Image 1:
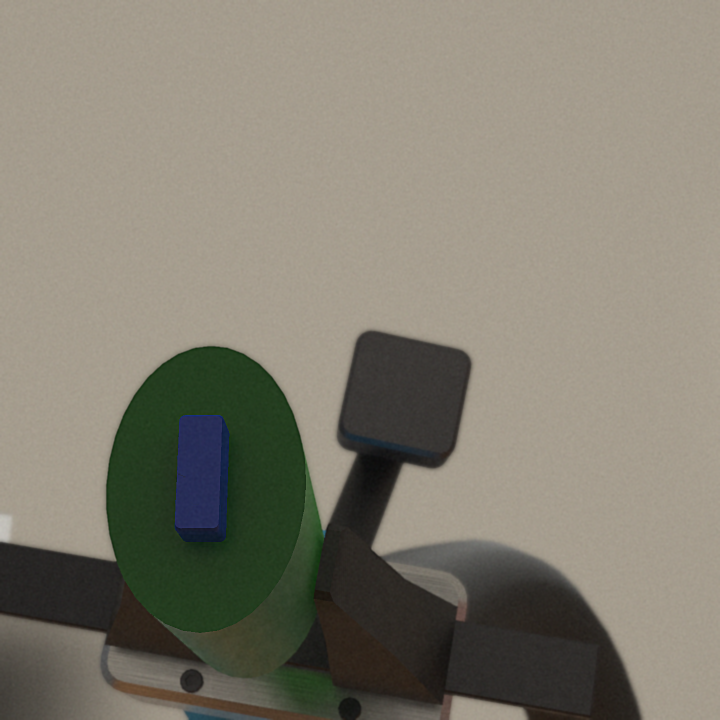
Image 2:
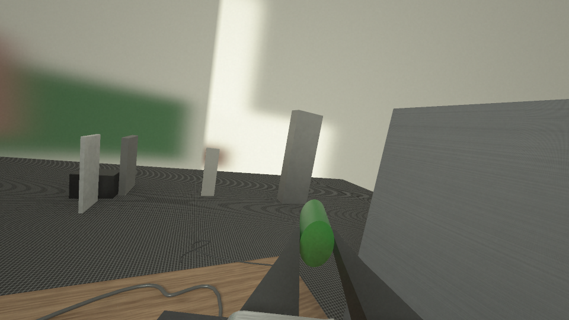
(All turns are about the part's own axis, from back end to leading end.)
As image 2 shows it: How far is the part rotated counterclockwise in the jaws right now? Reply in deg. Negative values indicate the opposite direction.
-10
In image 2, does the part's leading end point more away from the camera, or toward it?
Away
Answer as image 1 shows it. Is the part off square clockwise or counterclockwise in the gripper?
Counterclockwise
